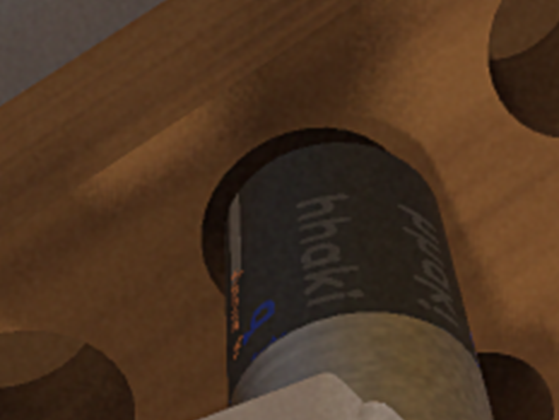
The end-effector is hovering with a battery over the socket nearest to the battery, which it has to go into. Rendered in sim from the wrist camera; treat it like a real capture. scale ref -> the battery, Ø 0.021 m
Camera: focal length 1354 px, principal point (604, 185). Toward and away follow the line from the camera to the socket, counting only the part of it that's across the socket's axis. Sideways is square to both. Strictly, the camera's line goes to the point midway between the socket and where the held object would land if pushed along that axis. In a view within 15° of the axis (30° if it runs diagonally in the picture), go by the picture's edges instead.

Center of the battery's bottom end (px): (334, 232)
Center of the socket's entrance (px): (312, 228)
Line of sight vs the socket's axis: 30 deg
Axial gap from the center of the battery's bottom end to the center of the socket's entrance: 9 mm
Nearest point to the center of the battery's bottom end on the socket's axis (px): (336, 268)
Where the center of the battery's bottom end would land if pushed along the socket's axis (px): (310, 193)
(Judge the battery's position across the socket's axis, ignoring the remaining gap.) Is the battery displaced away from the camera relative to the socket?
No
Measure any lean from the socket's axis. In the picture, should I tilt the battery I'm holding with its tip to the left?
Yes
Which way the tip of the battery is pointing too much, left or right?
It points too much to the right.
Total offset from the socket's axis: 4 mm
